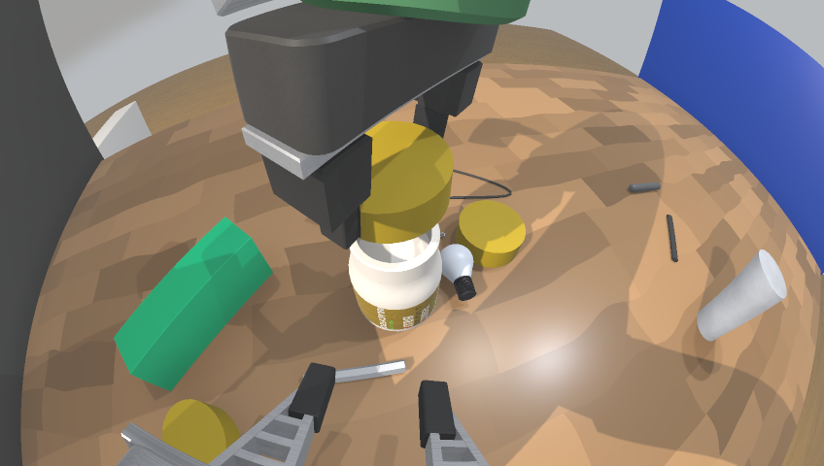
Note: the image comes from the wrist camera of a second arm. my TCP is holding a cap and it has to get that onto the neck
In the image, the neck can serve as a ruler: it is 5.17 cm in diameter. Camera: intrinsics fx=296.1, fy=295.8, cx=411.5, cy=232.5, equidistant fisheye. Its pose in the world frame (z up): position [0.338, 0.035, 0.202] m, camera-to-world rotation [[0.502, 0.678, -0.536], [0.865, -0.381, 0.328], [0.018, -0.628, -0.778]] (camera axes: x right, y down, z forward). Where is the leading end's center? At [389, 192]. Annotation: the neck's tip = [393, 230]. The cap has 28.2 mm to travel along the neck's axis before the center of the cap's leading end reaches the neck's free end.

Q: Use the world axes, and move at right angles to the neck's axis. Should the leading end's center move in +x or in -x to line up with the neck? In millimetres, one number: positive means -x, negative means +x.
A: -1.2
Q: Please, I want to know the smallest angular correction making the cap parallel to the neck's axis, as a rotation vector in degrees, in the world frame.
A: [-5, -4, 0]
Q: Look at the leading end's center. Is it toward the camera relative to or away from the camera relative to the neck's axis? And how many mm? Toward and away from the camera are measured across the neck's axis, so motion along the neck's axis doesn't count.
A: Away, 0.8 mm
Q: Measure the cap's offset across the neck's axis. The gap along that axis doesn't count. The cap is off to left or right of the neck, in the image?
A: Left
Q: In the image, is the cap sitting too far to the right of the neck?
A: No
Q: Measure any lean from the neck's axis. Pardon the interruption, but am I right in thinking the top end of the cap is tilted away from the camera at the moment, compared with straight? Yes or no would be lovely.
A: No
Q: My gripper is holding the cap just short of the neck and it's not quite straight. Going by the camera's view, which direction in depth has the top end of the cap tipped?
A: Toward the camera
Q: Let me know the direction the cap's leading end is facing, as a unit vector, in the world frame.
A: [-0.07, 0.09, -0.99]
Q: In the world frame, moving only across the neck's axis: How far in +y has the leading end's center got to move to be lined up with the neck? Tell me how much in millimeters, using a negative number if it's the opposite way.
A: 0.6
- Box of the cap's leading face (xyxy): [331, 152, 449, 243]
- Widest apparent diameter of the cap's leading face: 119 px
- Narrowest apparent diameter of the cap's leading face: 90 px
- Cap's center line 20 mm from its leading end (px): [386, 162]
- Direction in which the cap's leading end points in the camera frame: [0.02, 0.54, 0.84]
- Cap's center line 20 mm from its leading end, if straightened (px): [388, 159]
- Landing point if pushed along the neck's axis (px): [391, 229]
